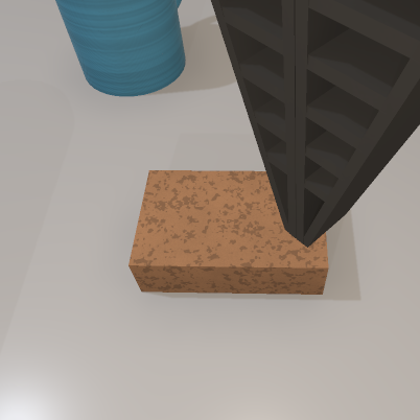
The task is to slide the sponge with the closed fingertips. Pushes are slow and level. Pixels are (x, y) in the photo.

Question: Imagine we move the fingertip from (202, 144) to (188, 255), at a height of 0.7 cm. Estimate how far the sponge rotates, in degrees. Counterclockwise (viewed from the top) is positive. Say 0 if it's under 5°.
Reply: 44
